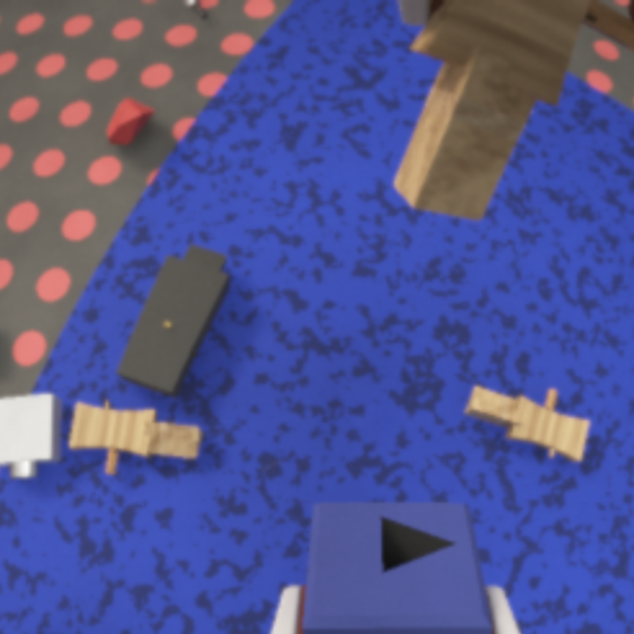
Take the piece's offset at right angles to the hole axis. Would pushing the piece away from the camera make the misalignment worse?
No
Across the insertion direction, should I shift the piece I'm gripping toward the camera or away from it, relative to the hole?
I should shift it away from the camera.
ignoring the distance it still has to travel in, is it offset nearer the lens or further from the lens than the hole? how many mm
nearer the lens, 3 mm
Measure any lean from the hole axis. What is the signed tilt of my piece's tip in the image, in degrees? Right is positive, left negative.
-18°
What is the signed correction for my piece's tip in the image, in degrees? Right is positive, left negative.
18°
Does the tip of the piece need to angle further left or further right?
Further right
